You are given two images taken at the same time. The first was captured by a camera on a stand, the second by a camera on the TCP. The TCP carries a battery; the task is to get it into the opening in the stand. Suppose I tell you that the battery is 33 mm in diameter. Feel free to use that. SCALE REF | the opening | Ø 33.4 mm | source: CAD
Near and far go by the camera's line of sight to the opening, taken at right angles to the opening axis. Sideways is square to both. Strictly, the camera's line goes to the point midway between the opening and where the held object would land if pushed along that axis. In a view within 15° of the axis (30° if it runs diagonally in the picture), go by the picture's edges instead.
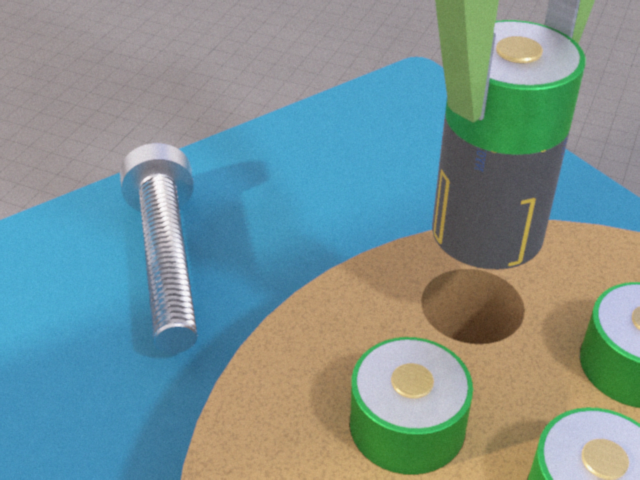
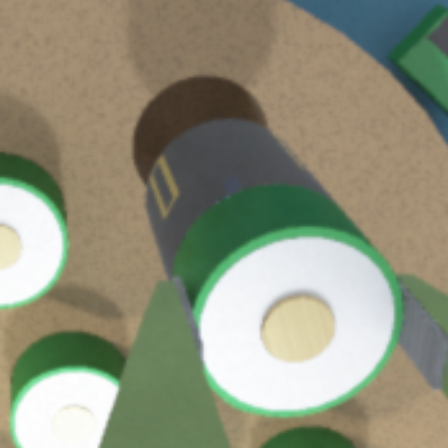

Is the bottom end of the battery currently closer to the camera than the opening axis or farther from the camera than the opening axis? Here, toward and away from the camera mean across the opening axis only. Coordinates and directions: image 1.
Closer
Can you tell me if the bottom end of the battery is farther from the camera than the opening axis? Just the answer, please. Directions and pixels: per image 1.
No
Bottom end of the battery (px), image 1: (487, 231)
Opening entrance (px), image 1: (472, 305)
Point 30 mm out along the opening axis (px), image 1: (484, 237)
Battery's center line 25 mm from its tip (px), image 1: (499, 165)
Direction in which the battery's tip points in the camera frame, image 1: [0.00, 0.73, 0.68]
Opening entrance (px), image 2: (200, 144)
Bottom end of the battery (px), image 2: (222, 194)
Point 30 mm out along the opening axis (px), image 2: (223, 184)
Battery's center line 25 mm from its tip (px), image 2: (247, 239)
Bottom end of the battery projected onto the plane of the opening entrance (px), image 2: (197, 149)
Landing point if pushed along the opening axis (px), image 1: (474, 308)
